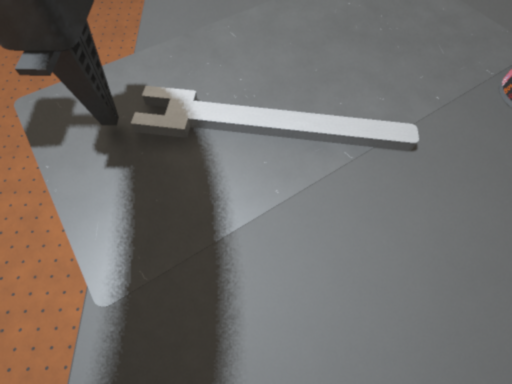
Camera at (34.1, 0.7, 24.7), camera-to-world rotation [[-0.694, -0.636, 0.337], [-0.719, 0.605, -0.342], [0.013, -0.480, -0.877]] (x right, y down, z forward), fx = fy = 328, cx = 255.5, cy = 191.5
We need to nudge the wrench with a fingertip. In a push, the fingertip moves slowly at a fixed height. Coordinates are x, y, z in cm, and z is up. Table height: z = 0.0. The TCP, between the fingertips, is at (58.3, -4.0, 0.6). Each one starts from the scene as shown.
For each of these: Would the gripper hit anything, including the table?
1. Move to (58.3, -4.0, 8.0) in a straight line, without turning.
No.
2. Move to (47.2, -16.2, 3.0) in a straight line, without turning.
Yes.
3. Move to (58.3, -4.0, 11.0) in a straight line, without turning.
No.
